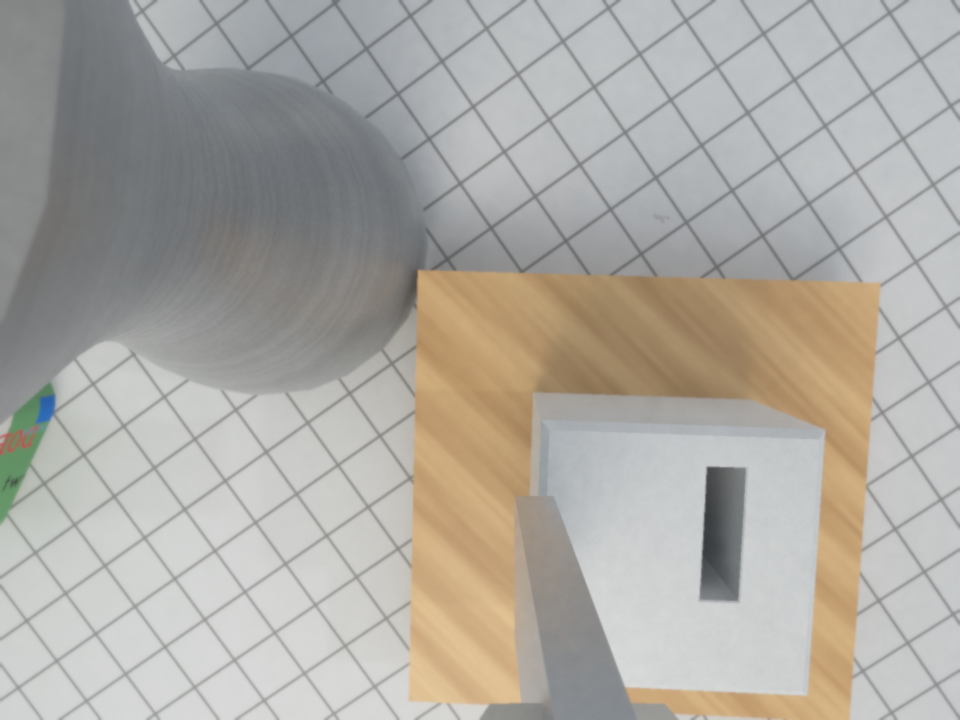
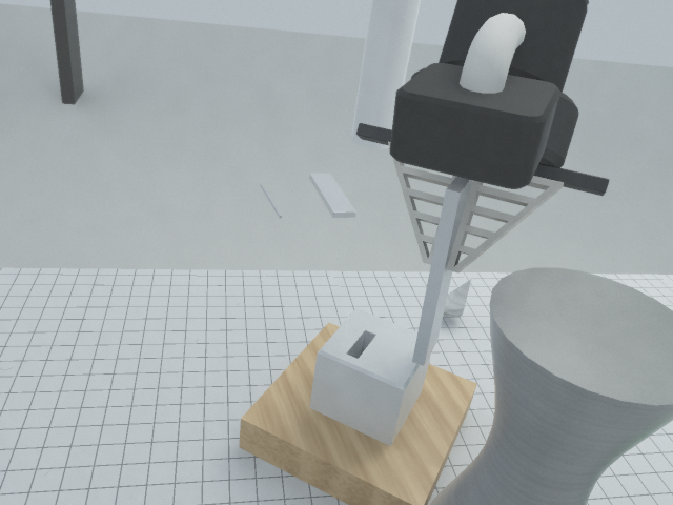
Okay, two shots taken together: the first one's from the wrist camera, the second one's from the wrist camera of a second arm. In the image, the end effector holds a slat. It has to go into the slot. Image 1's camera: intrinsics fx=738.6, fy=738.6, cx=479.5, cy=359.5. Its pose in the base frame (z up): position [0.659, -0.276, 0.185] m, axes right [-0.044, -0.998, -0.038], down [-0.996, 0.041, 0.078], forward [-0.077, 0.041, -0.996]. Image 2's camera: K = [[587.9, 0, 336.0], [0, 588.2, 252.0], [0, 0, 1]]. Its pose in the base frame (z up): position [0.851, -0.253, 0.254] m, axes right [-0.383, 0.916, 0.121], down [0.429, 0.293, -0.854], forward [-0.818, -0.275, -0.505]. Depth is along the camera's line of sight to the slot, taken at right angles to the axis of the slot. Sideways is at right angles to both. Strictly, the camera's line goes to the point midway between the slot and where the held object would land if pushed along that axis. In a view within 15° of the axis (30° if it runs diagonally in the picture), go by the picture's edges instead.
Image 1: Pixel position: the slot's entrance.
(723, 534)
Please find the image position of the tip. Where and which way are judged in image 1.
(533, 565)
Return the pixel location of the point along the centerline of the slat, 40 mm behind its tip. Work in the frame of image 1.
(561, 701)
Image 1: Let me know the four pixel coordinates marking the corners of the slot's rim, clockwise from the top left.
(707, 466), (746, 468), (738, 601), (699, 600)
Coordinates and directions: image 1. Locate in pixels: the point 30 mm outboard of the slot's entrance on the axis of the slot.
(791, 608)
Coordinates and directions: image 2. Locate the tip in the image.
(425, 351)
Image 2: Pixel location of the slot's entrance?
(361, 343)
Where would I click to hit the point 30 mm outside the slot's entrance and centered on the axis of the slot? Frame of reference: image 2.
(370, 296)
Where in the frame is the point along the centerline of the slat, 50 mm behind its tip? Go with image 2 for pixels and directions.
(442, 265)
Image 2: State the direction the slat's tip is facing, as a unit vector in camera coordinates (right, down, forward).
[-0.09, 0.87, 0.49]
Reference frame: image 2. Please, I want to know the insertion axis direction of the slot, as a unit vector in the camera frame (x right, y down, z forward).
[-0.12, 0.85, 0.51]
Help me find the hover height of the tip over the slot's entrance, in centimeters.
0.81 cm
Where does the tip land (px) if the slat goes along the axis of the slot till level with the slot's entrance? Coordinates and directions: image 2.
(421, 363)
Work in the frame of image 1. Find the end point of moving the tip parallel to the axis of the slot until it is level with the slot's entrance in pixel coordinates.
(532, 548)
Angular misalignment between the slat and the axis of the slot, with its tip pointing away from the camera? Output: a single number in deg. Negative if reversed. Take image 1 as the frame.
-1
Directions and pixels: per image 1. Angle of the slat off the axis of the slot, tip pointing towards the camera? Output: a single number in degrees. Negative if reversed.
+1
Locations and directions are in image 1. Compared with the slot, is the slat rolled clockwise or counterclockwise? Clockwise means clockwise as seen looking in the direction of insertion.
counterclockwise
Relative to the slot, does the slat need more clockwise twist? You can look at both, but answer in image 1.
Yes.
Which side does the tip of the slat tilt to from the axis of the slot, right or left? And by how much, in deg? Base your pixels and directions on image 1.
left, 2°
